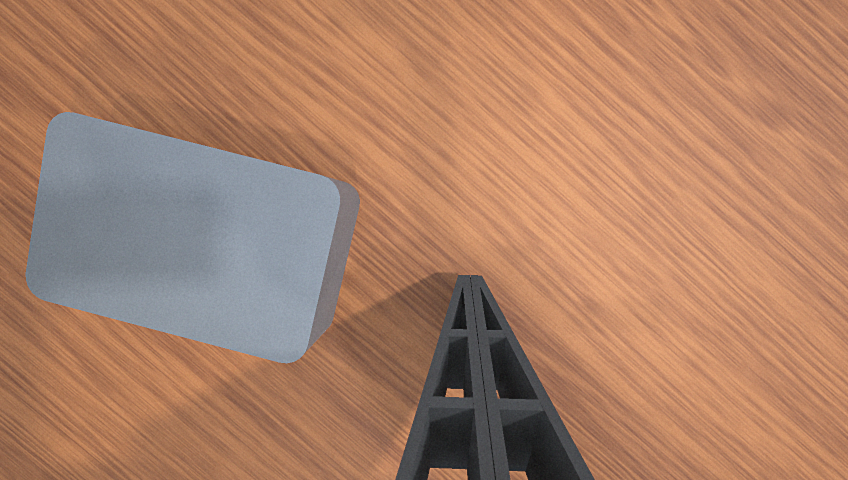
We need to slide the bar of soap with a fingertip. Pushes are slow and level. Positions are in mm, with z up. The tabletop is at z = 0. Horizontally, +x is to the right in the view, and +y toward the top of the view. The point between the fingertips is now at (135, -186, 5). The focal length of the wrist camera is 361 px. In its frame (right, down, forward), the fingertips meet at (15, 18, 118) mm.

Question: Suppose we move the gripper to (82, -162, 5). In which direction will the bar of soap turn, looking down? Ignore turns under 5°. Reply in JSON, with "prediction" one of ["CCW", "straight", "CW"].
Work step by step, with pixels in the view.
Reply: The push goes from (468, 295) to (304, 221).
In the view, it goes mostly left.
The center of mass is at (206, 236). Projected to the push's height, it's at (220, 234).
The push's line passes above the center of mass.
Pushing left, above the center of mass, turns it counterclockwise.
Answer: {"prediction": "CCW"}

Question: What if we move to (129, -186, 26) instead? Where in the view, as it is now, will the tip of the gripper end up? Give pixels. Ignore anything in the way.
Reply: (452, 313)

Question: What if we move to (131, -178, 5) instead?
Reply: (454, 271)

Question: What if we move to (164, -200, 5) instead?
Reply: (554, 339)

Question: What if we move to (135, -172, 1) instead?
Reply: (467, 251)

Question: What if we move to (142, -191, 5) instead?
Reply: (488, 311)
